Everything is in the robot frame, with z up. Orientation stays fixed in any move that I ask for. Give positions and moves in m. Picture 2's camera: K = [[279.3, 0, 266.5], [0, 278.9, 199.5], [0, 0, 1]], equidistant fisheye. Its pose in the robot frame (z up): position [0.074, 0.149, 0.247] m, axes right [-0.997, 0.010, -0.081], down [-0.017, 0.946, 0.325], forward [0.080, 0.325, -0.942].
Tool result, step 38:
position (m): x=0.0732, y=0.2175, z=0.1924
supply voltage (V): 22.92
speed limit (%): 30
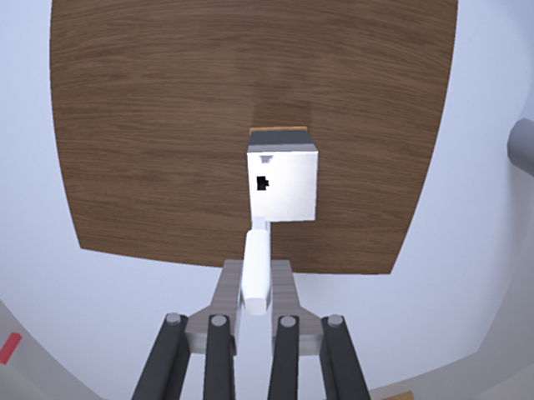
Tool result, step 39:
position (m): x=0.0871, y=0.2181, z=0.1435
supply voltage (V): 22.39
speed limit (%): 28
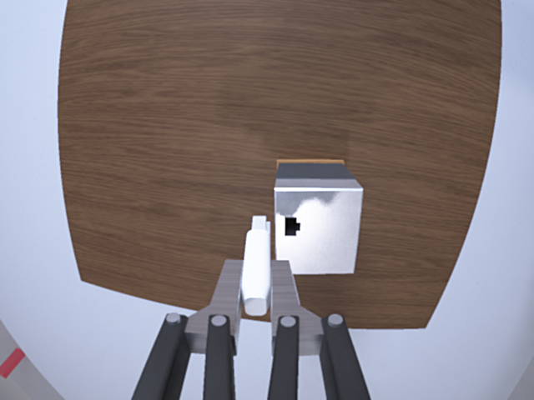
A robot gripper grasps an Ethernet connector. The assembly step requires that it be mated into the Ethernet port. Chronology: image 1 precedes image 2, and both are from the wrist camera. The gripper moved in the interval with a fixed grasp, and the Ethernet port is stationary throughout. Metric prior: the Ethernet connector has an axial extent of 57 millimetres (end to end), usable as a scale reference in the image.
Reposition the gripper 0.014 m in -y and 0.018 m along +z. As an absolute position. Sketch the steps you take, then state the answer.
Now at x=0.0871, y=0.2181, z=0.1435
Move by x=0.0000, y=-0.0140, z=0.0180
x: 0.0871 + 0.0000 = 0.0871
y: 0.2181 - 0.0140 = 0.2041
z: 0.1435 + 0.0180 = 0.1615
=> x=0.0871, y=0.2041, z=0.1615
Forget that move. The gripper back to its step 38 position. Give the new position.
x=0.0732, y=0.2175, z=0.1924
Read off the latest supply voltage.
22.39 V
